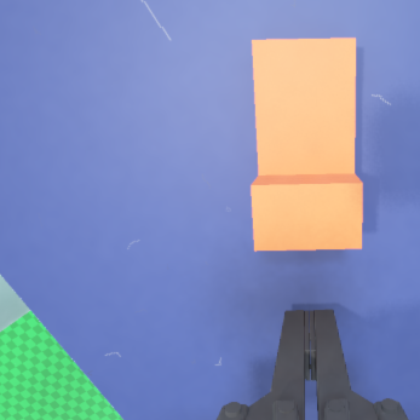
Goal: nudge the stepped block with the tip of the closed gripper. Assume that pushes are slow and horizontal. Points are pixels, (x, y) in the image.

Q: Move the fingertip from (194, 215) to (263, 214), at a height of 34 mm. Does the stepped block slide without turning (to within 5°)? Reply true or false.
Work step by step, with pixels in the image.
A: In the image, it goes mostly right.
The center of mass is at (306, 159). Projected to the push's height, it's at (306, 165).
The push's line passes below the center of mass.
Pushing right, below the center of mass, turns it counterclockwise.
Answer: false
